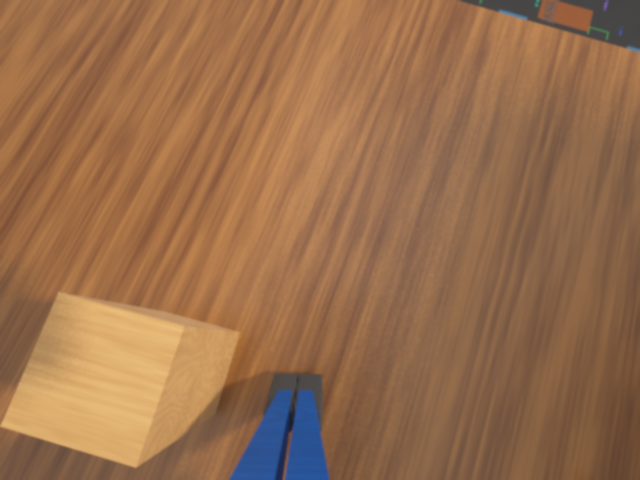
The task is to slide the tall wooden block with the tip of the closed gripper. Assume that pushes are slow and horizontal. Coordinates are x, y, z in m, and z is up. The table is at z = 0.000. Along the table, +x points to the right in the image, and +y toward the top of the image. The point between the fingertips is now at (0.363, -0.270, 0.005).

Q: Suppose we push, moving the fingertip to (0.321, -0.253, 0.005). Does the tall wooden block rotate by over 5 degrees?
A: Yes.

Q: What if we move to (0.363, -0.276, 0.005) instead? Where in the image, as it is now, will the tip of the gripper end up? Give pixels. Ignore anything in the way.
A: (297, 398)
